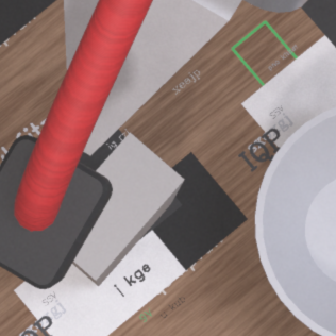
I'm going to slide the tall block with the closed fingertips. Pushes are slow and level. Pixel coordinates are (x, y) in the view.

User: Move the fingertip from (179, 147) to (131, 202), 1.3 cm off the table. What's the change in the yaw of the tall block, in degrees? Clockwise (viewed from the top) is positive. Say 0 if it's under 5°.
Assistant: 0
